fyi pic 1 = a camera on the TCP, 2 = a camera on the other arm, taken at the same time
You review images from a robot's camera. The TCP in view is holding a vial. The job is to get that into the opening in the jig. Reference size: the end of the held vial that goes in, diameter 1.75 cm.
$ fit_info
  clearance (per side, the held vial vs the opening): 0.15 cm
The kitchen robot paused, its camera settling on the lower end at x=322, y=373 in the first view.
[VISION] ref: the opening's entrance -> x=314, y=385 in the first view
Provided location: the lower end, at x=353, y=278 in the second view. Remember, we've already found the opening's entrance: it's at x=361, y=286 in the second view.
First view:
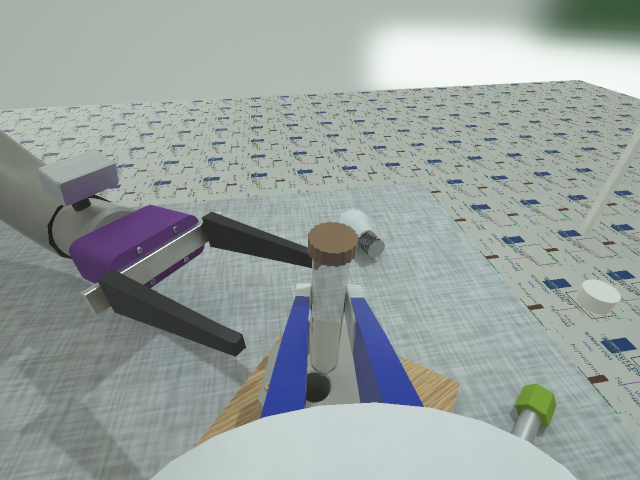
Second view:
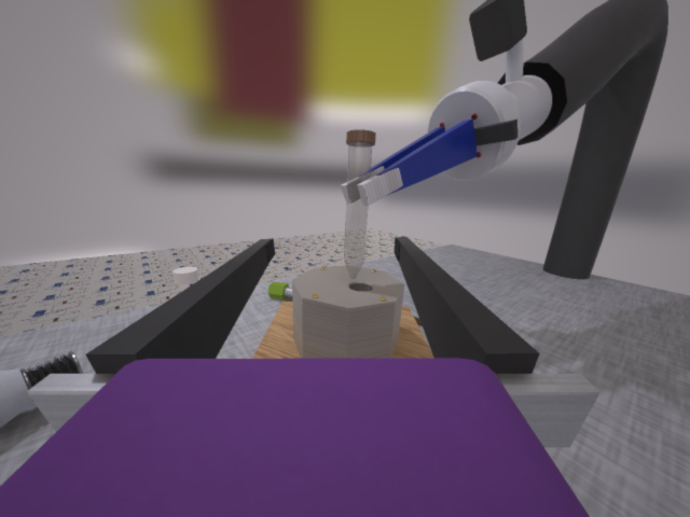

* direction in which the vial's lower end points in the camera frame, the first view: [-0.03, 0.77, 0.64]
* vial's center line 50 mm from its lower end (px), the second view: x=356, y=219
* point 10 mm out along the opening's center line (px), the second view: x=361, y=275
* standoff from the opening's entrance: 6 mm
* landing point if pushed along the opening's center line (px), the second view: x=352, y=285
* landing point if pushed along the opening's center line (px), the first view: x=323, y=378
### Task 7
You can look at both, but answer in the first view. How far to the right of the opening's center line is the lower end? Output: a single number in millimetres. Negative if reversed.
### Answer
5
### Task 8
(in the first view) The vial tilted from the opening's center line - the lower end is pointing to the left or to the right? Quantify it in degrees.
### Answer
left, 2 degrees
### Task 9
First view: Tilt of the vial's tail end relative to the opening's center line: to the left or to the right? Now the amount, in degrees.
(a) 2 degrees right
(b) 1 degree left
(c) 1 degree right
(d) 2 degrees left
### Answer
a
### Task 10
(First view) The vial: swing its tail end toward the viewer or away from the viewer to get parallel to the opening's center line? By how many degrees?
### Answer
away, 2 degrees
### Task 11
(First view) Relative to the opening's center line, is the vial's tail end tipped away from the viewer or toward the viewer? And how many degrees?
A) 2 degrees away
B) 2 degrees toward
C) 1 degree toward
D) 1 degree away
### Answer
B
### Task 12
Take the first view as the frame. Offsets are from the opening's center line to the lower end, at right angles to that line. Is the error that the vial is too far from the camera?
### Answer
Yes
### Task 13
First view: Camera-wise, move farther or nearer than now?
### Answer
Nearer
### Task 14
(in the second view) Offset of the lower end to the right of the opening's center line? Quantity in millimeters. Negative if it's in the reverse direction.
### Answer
-7
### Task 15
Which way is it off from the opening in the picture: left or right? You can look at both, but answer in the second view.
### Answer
Left
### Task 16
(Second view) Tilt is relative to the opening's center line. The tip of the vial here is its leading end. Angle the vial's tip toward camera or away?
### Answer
away
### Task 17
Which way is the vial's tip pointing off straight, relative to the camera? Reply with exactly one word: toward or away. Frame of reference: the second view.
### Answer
toward
